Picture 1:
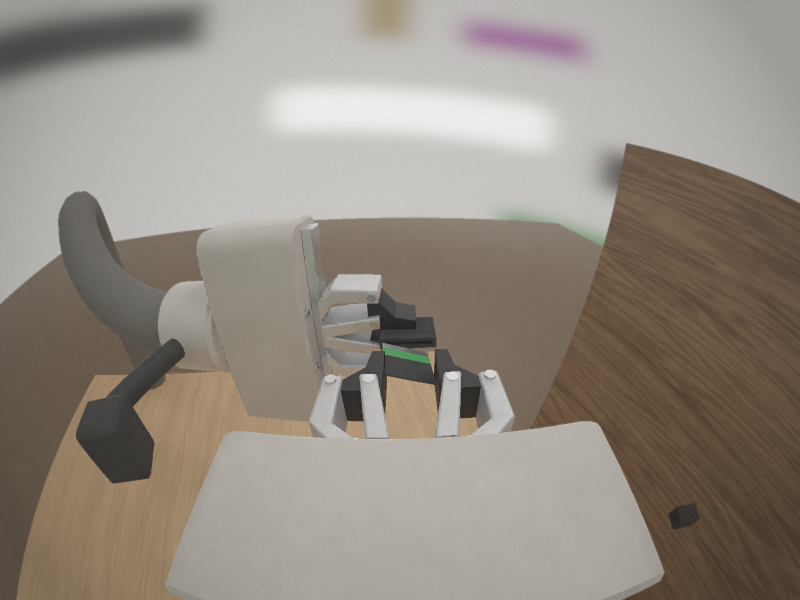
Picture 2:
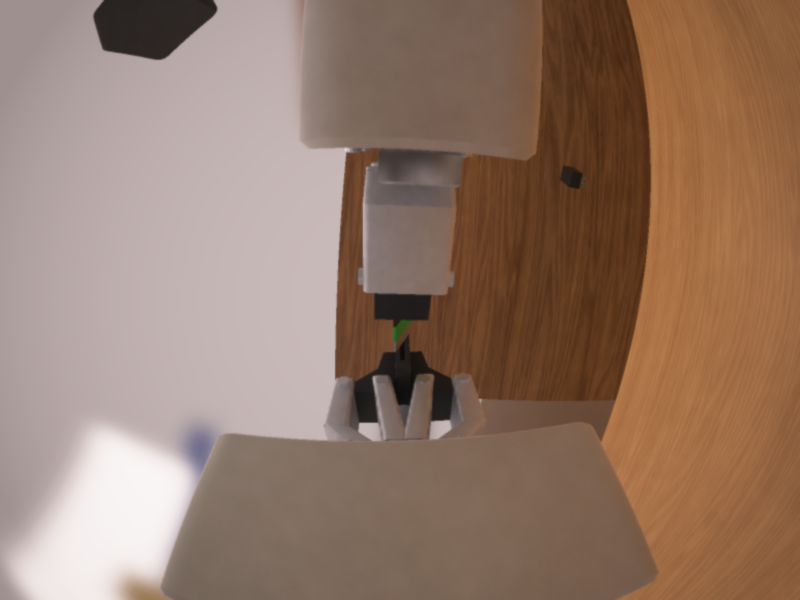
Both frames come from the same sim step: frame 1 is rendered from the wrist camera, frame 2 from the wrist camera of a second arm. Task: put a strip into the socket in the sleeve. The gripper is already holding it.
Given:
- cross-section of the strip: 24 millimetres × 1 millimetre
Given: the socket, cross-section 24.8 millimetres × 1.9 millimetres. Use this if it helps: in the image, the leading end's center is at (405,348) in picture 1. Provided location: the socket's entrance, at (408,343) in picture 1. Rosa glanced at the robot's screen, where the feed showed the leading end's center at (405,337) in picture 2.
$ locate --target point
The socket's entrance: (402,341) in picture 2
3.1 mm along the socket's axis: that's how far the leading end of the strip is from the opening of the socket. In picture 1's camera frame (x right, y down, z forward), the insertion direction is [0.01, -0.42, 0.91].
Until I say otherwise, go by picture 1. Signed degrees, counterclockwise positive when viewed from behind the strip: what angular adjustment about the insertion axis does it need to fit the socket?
+20

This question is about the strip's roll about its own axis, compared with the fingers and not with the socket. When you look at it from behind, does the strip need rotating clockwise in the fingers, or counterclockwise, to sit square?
counterclockwise

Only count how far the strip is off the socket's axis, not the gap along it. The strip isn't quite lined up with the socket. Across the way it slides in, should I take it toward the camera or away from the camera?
toward

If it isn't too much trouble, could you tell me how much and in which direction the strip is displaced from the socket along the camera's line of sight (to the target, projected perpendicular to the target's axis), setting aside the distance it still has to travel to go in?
1 mm away from the camera

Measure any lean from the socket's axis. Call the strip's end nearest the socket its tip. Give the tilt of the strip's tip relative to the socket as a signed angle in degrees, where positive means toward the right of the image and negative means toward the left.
-6°

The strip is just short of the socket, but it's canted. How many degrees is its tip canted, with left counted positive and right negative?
+6°

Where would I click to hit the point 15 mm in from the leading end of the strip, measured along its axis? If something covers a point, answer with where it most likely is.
(408,366)

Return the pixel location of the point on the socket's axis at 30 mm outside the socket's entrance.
(408,380)

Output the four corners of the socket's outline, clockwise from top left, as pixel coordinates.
(383,342), (432,341), (432,344), (383,345)

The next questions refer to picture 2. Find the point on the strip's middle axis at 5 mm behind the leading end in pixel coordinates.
(404,326)

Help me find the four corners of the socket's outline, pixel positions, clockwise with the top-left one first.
(399,326), (403,325), (405,359), (400,359)

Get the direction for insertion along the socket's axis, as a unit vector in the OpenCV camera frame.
[0.03, 0.89, 0.45]

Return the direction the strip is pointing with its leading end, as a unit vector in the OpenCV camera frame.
[0.03, 0.93, 0.36]

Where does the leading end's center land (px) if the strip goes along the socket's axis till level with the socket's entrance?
(405,343)

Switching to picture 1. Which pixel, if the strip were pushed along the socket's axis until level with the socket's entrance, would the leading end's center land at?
(405,345)

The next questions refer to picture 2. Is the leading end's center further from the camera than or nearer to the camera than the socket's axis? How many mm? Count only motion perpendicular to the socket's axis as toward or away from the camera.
1 mm nearer

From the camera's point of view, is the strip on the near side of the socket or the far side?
The near side.
